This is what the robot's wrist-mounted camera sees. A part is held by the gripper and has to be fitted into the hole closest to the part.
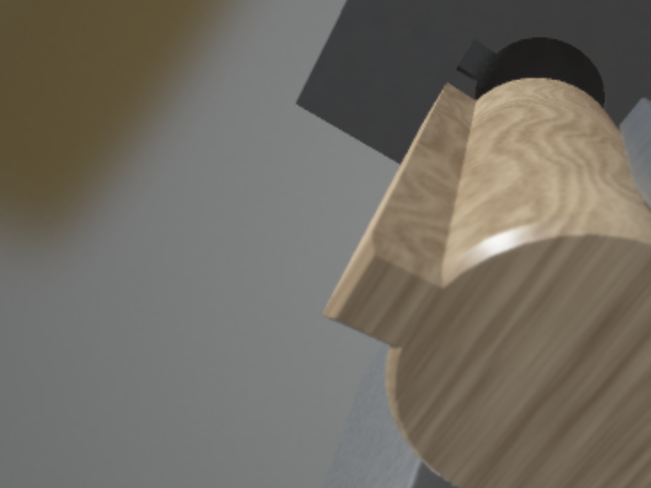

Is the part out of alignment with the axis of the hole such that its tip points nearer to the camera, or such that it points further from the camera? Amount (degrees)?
5° further
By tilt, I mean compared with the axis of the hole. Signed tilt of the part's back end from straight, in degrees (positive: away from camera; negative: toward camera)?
-5°
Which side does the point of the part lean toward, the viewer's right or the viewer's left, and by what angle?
The viewer's left, 3°
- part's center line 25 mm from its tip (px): [543, 205]
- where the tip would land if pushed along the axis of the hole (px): [535, 106]
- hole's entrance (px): [540, 105]
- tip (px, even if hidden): [536, 164]
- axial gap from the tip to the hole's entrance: 44.7 mm
